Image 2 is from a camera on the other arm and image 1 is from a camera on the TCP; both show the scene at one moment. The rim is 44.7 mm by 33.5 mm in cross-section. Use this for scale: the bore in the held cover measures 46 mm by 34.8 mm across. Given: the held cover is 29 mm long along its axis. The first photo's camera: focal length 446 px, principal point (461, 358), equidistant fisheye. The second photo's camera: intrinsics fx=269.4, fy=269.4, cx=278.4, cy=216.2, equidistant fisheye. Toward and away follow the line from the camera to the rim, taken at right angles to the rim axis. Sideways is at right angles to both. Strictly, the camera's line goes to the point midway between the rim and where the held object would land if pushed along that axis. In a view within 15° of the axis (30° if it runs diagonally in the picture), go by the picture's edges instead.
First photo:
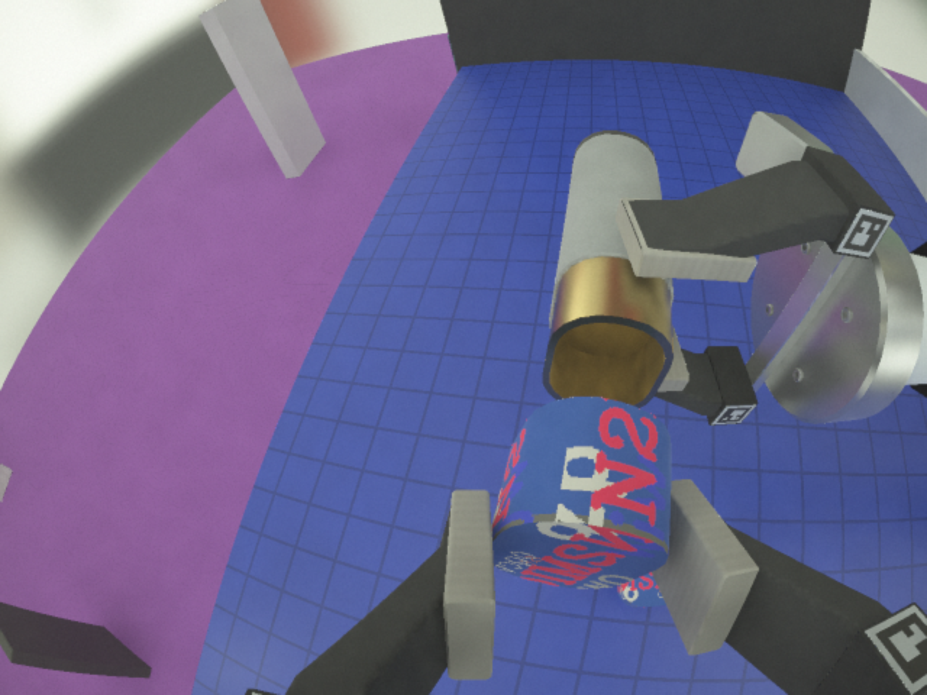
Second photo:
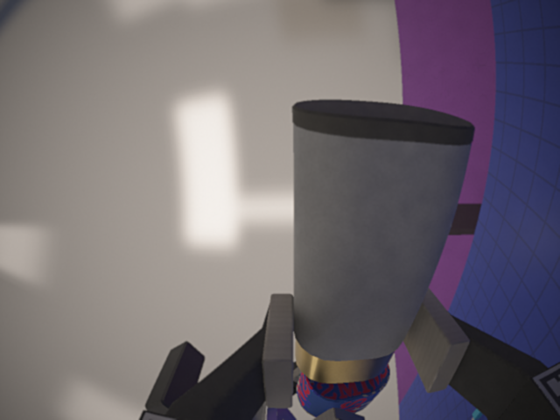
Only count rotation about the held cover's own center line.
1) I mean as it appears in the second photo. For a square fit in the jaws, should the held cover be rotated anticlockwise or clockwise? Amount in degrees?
11.6° clockwise
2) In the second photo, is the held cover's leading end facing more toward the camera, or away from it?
toward
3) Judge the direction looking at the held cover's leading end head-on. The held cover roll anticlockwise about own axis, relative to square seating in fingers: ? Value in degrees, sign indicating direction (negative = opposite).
11.6
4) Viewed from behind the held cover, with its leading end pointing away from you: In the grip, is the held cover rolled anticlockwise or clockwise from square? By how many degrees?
11.6° clockwise
